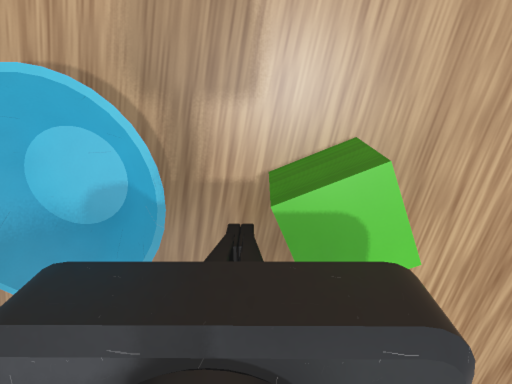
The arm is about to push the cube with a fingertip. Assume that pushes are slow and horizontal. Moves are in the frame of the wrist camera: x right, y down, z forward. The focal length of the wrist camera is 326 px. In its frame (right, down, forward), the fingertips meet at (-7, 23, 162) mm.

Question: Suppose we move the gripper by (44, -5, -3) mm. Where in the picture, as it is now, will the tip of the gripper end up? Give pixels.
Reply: (331, 228)

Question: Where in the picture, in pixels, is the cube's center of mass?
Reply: (335, 212)

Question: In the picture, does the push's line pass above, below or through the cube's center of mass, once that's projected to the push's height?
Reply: Below it

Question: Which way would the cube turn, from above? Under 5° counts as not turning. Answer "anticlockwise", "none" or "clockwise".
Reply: anticlockwise
